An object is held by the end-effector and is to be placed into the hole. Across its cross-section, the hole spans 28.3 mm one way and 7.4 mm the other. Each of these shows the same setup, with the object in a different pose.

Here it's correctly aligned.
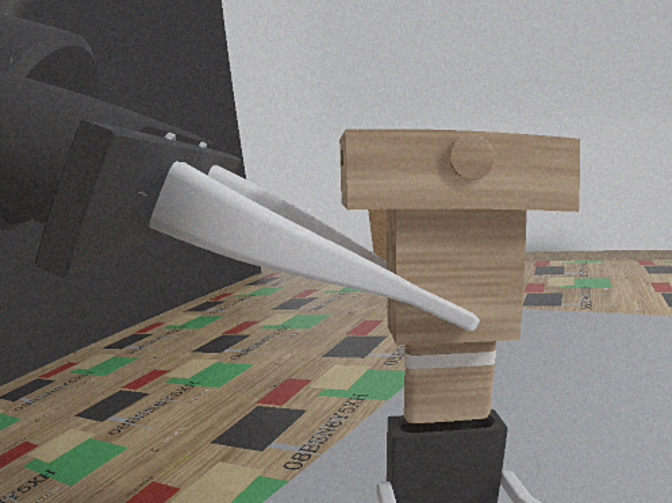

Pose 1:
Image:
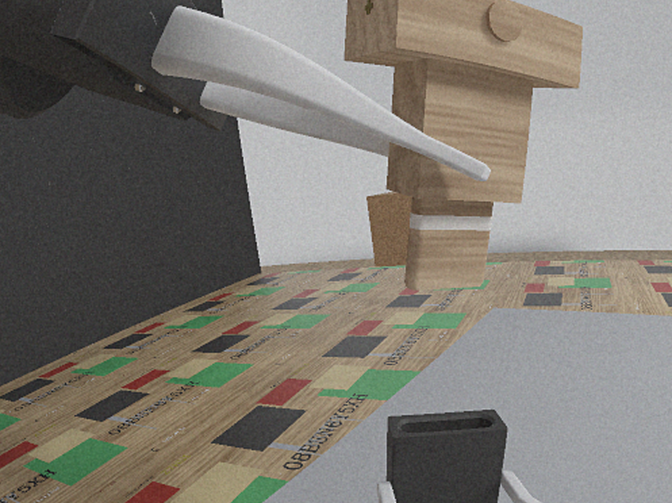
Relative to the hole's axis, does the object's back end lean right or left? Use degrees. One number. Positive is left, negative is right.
-6
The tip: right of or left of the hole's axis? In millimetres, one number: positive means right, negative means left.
-2.4
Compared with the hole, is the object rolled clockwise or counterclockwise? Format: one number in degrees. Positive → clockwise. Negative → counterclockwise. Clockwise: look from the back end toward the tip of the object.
-19

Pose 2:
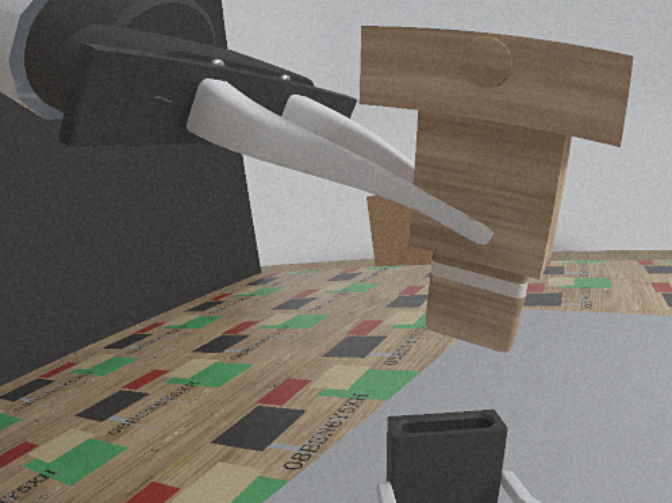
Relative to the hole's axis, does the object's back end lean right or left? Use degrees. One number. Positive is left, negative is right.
-6
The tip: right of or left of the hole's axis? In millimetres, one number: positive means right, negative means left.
4.6
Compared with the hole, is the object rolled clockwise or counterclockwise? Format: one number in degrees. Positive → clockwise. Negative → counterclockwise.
33

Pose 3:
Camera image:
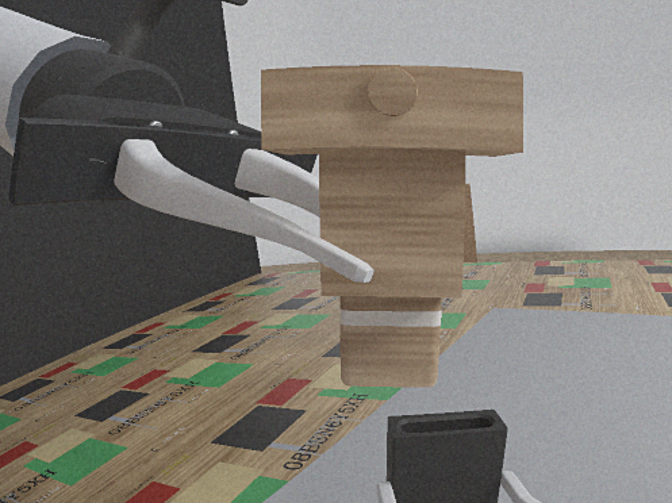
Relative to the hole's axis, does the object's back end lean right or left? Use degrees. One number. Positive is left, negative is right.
-1
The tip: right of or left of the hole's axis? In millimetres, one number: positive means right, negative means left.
-17.0
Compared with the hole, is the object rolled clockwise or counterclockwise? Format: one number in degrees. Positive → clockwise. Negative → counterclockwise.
7

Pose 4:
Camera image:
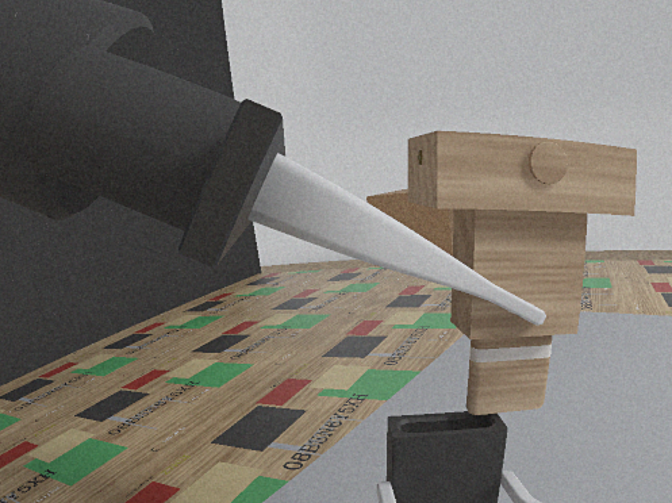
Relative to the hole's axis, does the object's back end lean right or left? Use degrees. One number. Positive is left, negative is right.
-1
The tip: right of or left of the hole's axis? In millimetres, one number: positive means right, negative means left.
17.5
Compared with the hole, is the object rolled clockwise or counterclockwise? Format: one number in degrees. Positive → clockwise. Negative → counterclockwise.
-3

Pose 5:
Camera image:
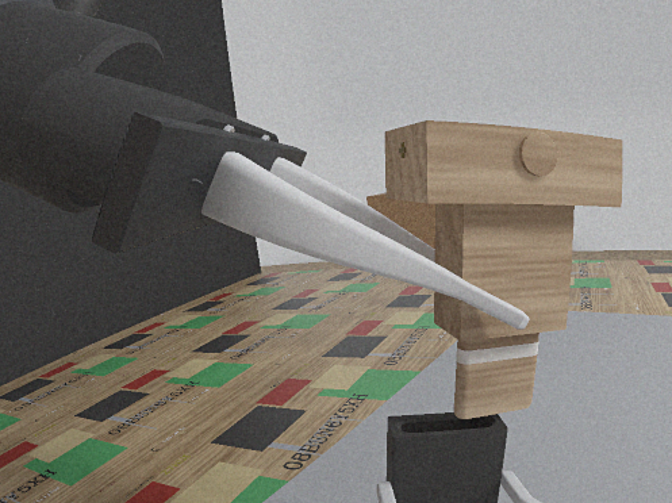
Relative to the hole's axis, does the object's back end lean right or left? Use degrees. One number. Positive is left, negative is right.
0
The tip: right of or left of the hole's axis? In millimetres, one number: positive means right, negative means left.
13.6
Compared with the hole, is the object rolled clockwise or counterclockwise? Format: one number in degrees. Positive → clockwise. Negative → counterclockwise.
-10
